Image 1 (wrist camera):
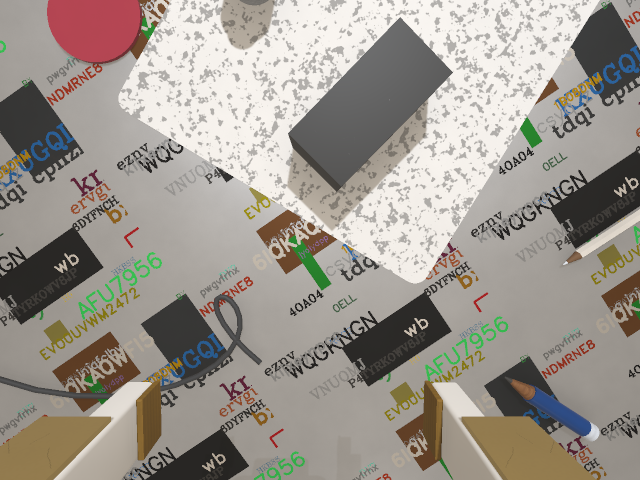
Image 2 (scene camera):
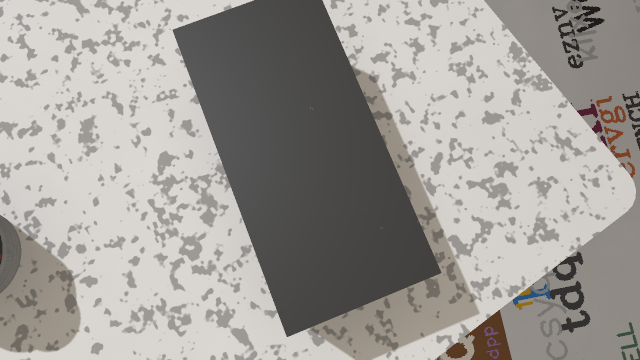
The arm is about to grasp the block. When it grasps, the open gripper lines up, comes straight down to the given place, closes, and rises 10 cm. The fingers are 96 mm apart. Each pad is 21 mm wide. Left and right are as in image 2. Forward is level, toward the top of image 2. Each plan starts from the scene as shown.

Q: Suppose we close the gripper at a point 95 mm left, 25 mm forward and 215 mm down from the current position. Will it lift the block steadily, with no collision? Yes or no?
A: No

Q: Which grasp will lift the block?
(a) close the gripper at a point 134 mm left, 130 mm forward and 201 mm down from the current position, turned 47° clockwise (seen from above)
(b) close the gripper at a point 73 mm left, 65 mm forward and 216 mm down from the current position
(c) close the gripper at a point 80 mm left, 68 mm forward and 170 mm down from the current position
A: (a)

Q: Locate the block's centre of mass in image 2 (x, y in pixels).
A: (303, 163)

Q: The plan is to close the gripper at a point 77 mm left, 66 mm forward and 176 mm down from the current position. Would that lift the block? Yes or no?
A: No
